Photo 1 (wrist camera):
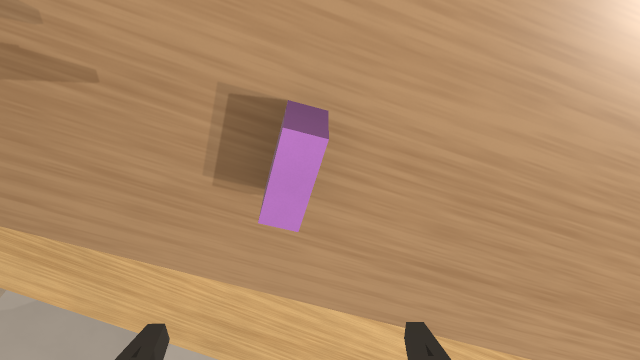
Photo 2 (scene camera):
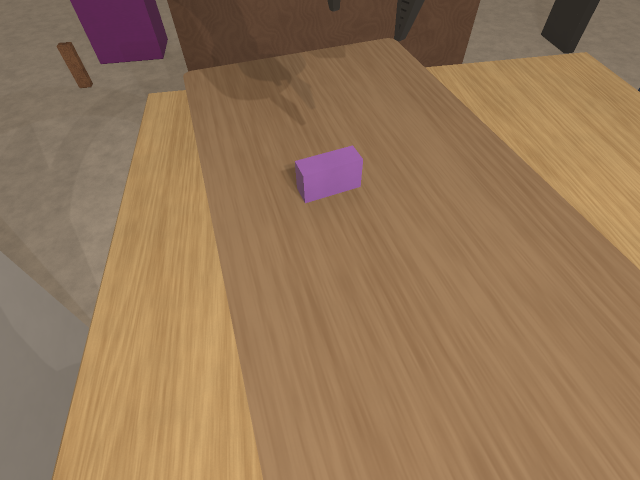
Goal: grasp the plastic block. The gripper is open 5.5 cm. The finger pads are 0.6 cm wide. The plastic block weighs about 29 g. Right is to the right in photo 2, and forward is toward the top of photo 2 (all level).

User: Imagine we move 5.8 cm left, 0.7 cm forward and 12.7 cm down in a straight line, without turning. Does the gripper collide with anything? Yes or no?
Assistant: Yes
